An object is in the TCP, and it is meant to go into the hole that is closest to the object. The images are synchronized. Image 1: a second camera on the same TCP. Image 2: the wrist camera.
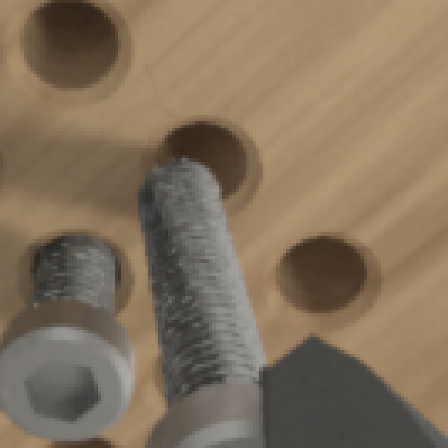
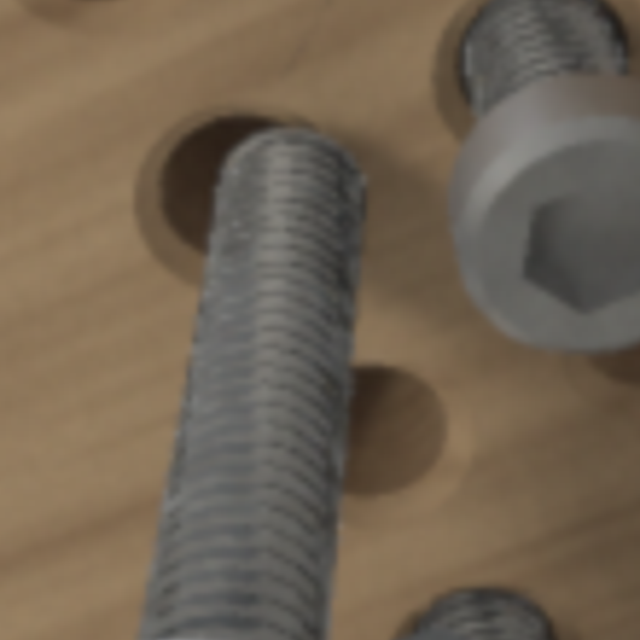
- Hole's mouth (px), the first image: [200, 171]
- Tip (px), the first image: [178, 195]
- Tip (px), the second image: [293, 189]
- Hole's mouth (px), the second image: [242, 201]
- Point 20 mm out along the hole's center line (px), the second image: [248, 327]
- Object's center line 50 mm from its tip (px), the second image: [241, 579]
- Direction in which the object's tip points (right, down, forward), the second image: [0.14, -0.58, 0.80]
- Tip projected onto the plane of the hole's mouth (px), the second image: [292, 180]
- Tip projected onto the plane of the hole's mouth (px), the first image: [178, 190]
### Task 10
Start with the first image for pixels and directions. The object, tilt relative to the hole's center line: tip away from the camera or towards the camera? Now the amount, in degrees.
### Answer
Away, 4°
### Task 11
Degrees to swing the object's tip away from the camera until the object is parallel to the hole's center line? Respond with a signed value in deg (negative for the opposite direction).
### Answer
-4
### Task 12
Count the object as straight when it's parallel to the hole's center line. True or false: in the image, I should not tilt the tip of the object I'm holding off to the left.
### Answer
True
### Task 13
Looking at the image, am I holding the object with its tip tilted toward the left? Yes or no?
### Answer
Yes
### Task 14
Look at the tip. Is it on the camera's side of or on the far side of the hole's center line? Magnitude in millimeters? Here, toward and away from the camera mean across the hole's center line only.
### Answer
Far side, 3.0 mm
